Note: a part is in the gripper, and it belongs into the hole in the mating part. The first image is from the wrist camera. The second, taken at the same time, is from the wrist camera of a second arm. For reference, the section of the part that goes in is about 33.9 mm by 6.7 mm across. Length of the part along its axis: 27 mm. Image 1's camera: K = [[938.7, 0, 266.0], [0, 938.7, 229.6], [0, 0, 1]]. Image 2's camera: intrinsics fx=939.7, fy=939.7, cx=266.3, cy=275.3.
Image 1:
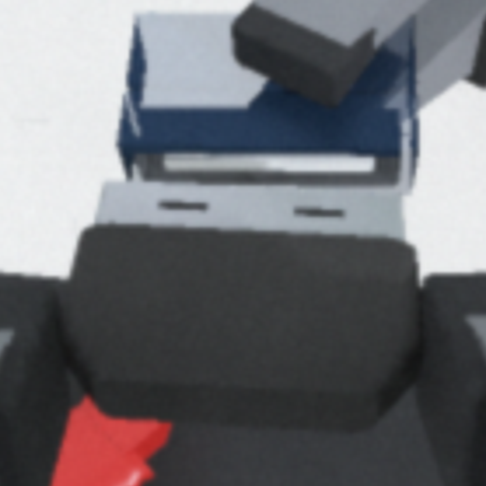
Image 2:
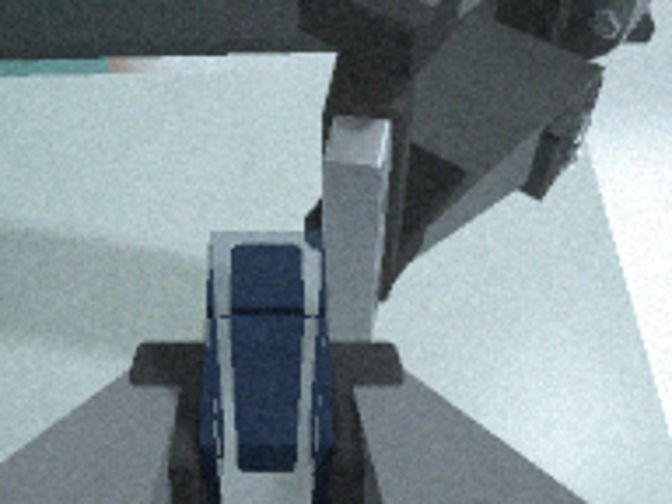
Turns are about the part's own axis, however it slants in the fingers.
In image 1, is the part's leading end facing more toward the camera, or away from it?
away
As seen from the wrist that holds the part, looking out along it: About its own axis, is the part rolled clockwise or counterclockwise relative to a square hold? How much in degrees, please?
1° clockwise
